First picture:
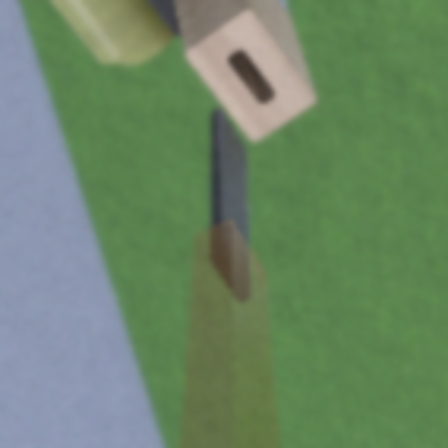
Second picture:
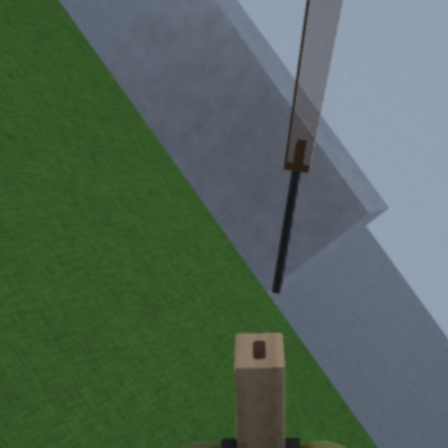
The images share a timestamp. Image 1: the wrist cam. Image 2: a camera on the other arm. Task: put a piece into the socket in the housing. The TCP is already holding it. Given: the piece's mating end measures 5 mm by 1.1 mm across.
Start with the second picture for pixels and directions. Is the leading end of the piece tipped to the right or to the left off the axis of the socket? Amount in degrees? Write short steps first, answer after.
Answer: Leading end at [277, 287]
30 mm back along its center line: [318, 41]
If it were straight, that would be at [276, 40]
The difference has a component of 42.4 px to the right
At about 8.82 px/mm, that's 42.4 / 8.82 = 4.8 mm
Its tail end leans asin(4.8 / 30) = 9° that way, so its leading end points to the left
Answer: 9° left
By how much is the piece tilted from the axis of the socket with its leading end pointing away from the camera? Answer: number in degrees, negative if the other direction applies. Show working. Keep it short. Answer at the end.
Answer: If it were straight, the piece would be seen about 68° from end-on
It's seen about 72° from end-on
Its tail end leans 72 - 68 = 4° further from the camera, so its leading end points nearer to the camera
Answer: -4
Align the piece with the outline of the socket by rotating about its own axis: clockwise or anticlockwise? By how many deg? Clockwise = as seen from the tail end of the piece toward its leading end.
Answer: 7° anticlockwise
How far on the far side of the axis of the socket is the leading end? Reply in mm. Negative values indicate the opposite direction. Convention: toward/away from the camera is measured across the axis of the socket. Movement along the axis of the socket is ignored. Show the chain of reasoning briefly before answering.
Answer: The second picture: leading end at [277, 287], socket at [259, 349]
The first picture: leading end at [228, 130], socket at [251, 77]
Let g be the gap along the axis, d the offset away from the second picture's camera, and s the offset to the right in the second picture
s ≈ 2.4 mm
In the second picture it looks 8.0 mm out along the axis: 0.89 g + 0.45 d - 0.01 s = 8.0
In the first picture it looks 3.6 mm out along the axis: 0.45 g + 0.84 d + 0.29 s = 3.6
Solving: g = 10.0 mm, d = -1.9 mm
Answer: -1.9
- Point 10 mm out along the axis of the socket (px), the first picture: [266, 131]
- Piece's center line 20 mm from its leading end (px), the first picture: [230, 291]
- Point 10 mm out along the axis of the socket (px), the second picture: [258, 281]
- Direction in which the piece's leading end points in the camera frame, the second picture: [-0.14, 0.91, 0.39]
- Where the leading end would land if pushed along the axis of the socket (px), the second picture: [277, 355]
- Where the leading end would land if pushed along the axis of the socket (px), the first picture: [215, 76]
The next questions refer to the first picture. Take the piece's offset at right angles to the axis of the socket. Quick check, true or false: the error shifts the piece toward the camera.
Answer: True
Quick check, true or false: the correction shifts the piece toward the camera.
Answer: False
